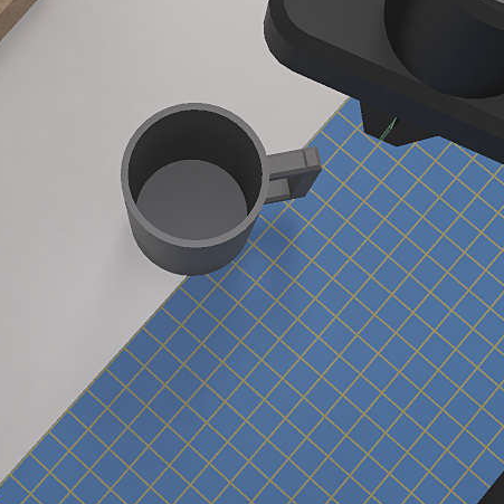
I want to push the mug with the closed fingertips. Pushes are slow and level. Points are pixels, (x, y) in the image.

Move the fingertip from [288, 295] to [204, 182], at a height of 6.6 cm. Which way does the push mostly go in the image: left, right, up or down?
up

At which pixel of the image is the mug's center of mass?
[204, 196]

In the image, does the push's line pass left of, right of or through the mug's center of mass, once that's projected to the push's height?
Through it

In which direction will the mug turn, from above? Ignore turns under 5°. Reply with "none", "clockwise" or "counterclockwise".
none
